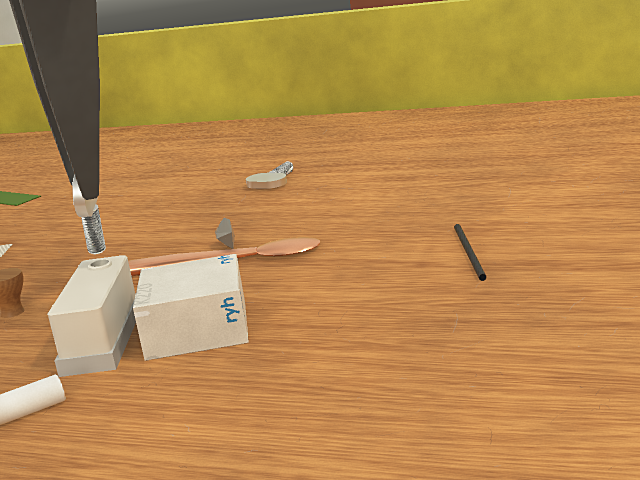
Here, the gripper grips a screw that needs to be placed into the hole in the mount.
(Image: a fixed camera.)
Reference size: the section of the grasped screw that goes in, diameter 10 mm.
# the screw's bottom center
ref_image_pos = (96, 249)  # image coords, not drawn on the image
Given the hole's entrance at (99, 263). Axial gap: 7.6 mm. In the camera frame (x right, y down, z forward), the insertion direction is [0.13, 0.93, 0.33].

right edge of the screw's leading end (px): (105, 248)
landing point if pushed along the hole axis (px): (99, 262)
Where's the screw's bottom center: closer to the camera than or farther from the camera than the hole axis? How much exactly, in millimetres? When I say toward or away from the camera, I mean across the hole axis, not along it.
farther, 1.4 mm
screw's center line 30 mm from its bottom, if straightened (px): (84, 198)
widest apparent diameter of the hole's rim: 19 px
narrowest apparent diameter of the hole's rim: 6 px
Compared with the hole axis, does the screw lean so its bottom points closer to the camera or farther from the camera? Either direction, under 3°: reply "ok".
farther
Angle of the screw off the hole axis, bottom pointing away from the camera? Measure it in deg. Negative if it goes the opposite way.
14
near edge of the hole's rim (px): (100, 266)
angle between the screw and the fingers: 15°
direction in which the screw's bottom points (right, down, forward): [0.02, 0.84, 0.54]
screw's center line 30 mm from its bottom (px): (88, 202)
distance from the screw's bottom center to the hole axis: 1.4 mm
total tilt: 15°
